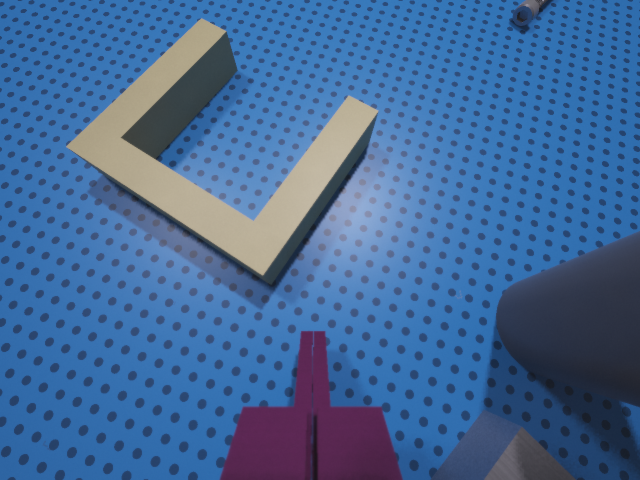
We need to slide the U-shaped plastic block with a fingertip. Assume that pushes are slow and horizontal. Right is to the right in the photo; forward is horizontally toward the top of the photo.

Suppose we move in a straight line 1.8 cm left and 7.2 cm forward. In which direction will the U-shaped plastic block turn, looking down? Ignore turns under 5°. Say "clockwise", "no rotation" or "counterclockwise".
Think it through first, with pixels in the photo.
The push goes from (312, 356) to (275, 189).
In the photo, it goes mostly up.
The center of mass is at (220, 160).
The push's line passes right of the center of mass.
Pushing up, right of the center of mass, turns it counterclockwise.
Answer: counterclockwise

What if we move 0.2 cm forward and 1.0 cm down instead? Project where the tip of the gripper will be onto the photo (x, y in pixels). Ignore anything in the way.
(313, 350)

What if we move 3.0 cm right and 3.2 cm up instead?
(417, 364)

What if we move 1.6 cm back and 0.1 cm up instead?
(312, 401)
